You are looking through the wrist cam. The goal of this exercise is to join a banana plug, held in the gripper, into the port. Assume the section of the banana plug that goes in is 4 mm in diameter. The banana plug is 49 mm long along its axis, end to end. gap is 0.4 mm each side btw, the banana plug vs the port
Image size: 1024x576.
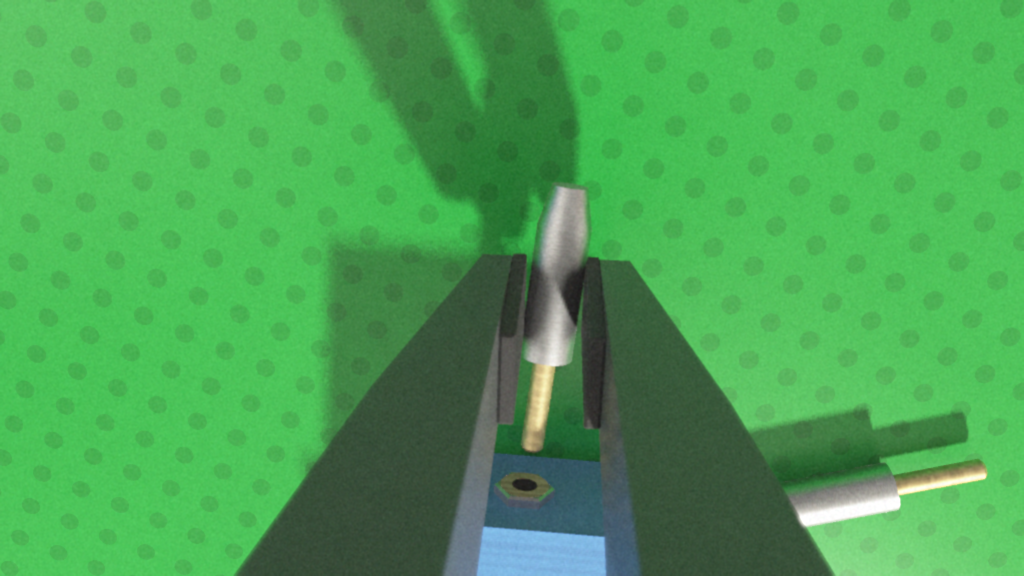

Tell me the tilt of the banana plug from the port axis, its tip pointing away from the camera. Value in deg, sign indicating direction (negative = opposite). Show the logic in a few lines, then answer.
If it were straight, the banana plug would be seen about 63° from end-on
It's seen about 66° from end-on
Its tail end leans 66 - 63 = 3° away from the camera, so its tip points towards the camera
Answer: -3
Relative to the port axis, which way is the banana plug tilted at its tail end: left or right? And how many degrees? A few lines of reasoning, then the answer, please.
Tip at (531, 448)
30 mm back along its center line: (554, 291)
If it were straight, that would be at (546, 293)
The difference has a component of 8.6 px right
At about 5.78 px/mm, that's 8.6 / 5.78 = 1.5 mm
Its tail end leans asin(1.5 / 30) = 3° that way, so its tip points left
Answer: right, 3°
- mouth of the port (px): (524, 484)
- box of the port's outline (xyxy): [511, 478, 537, 491]
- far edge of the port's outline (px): (525, 478)
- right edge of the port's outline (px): (537, 486)
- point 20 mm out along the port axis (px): (533, 385)
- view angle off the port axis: 60°
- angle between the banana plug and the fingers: 96°
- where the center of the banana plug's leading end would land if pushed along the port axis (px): (528, 485)
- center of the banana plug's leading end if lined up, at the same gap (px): (528, 448)
